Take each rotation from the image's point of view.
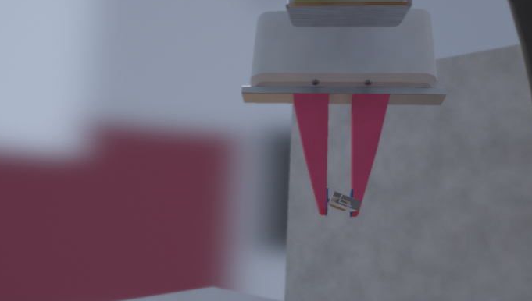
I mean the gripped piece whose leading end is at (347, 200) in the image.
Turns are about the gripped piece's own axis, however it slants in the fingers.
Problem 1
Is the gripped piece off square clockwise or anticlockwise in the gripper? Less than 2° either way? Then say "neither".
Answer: Clockwise
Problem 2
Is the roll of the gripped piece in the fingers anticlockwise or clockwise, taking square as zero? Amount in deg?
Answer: 19° clockwise
